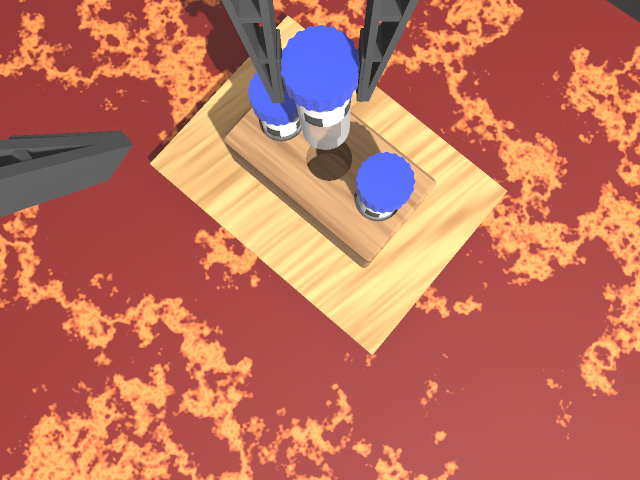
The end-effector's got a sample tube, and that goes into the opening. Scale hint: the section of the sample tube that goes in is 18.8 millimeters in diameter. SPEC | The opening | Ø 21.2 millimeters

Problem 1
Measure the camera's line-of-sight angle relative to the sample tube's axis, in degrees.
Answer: 19 degrees
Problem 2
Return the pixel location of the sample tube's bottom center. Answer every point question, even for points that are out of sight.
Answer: (325, 127)
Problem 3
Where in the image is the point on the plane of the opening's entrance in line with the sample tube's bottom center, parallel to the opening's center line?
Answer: (324, 157)
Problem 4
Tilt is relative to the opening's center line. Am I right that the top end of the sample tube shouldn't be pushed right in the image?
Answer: No
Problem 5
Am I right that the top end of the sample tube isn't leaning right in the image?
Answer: Yes
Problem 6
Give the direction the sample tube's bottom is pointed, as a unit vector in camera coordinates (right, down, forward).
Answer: [0.04, 0.13, 0.99]
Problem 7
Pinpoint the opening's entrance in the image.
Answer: (329, 158)
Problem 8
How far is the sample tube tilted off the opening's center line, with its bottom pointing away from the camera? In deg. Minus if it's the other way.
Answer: 2
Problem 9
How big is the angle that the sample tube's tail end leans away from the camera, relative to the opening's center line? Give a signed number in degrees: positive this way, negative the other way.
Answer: -2
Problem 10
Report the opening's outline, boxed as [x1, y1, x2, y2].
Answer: [306, 136, 352, 180]
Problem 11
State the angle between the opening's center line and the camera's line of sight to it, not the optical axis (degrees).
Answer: 17 degrees
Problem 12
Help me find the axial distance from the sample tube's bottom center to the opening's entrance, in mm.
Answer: 39.7 mm
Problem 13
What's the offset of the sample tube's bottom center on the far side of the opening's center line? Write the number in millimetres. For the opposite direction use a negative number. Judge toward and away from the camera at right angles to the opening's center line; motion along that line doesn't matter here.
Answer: 0.5
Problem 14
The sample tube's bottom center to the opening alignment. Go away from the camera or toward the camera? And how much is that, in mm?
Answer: toward, 0.5 mm
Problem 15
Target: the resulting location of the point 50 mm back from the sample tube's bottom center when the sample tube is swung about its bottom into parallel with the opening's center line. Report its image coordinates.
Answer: (327, 70)
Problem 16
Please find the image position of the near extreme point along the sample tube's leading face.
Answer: (324, 148)
